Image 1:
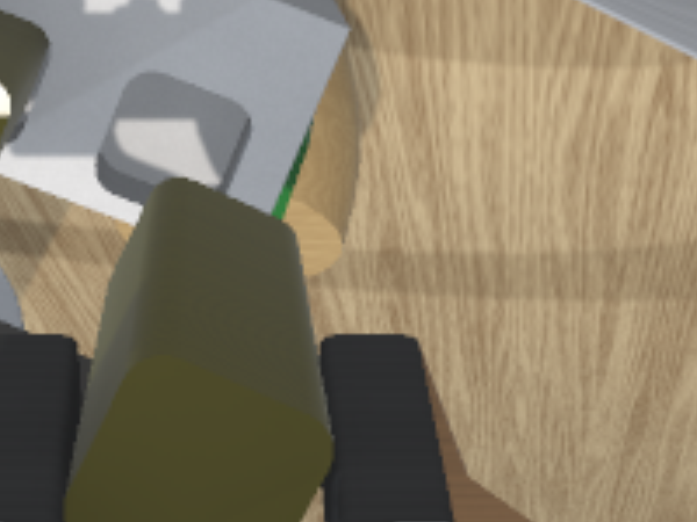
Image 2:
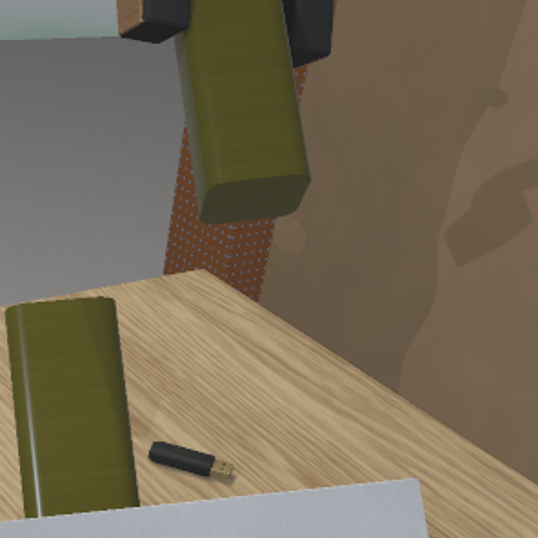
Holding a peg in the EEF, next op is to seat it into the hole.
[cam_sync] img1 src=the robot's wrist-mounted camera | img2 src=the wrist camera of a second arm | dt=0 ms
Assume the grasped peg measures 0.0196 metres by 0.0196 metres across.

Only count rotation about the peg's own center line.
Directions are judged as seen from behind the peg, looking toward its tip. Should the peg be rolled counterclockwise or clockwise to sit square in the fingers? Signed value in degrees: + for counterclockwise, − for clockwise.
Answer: 25
